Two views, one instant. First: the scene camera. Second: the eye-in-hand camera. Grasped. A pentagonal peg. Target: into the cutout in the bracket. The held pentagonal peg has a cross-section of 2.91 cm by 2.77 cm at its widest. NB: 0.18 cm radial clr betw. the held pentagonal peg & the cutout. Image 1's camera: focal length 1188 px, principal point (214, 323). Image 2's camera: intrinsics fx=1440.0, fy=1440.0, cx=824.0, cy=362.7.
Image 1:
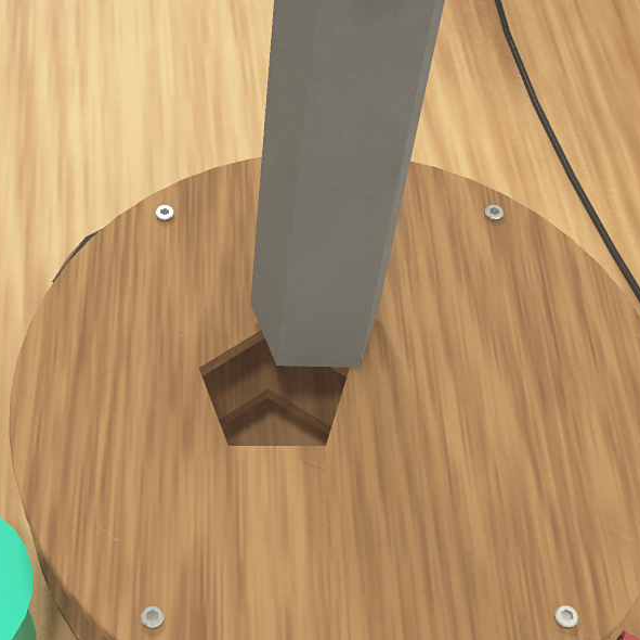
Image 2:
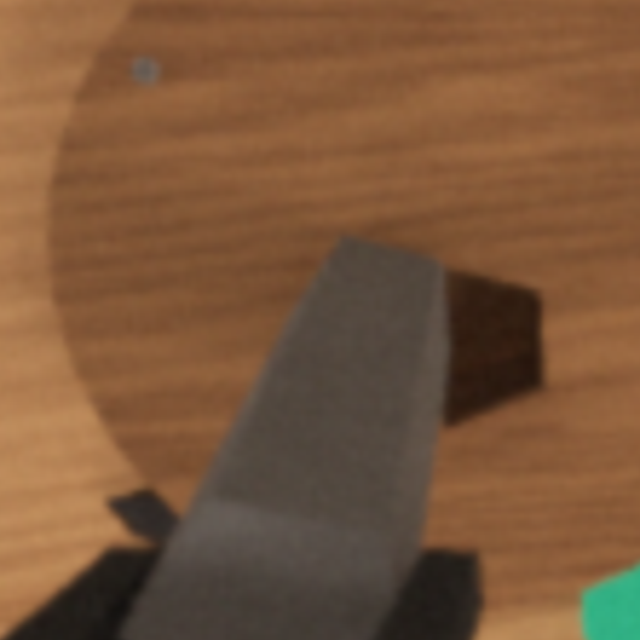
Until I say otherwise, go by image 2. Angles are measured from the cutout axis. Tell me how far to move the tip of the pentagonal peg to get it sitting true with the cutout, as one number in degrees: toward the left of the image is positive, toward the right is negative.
3°

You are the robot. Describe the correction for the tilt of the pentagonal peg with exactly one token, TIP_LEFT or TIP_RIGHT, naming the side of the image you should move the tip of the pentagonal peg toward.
TIP_LEFT

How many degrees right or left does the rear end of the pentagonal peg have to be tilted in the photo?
3° right.

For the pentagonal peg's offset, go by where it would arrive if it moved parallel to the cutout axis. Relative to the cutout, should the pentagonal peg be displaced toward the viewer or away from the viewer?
Away from the viewer

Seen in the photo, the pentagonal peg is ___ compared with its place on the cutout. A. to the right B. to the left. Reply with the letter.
B

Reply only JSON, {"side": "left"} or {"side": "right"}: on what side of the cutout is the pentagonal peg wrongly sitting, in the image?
{"side": "left"}

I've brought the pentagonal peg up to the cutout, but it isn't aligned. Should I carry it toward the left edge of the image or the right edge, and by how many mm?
The right edge, 17 mm
